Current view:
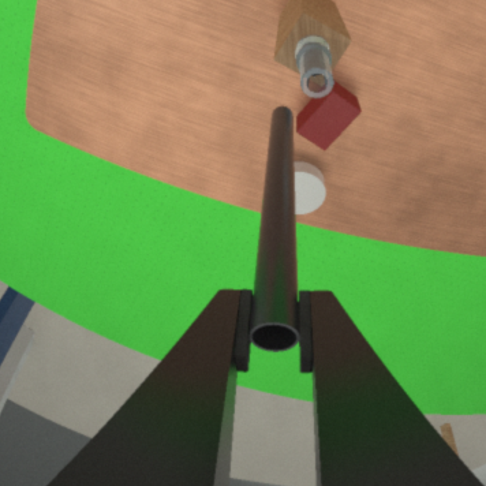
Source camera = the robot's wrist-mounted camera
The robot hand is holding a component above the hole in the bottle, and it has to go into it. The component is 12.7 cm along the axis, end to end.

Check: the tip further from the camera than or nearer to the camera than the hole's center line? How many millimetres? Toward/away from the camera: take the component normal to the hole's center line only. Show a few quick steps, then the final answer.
Tip at (282, 116), hole at (317, 83)
Gap along the axis ≈ 26.8 mm
Pushed straight in, it lands at (283, 92)
Its miss has a component of 7.9 px further from the camera
Scale that way ≈ 1.76 px/mm
Offset = 7.9 / 1.76 = 4.5 mm
Answer: Further, 4.5 mm
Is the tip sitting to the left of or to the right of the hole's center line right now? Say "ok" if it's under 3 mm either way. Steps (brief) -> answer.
Tip at (282, 116), hole at (317, 83)
Gap along the axis ≈ 26.8 mm
Pushed straight in, it lands at (283, 92)
Its miss has a component of 33.9 px to the left
Scale that way ≈ 1.93 px/mm
Offset = 33.9 / 1.93 = 17.6 mm
Answer: Left
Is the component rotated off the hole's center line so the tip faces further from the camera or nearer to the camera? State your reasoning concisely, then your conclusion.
Tip at (282, 116)
50 mm back along its center line: (280, 166)
If it were straight, that would be at (279, 179)
The difference has a component of 12.8 px nearer to the camera
At about 2.26 px/mm, that's 12.8 / 2.26 = 5.7 mm
Its rear end leans asin(5.7 / 50) = 7° that way, so its tip points further from the camera
Answer: Further
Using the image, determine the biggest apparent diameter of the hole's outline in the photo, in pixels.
21 px
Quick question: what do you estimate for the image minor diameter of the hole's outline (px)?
19 px
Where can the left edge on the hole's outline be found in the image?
(306, 83)
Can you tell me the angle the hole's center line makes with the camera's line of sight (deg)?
23°
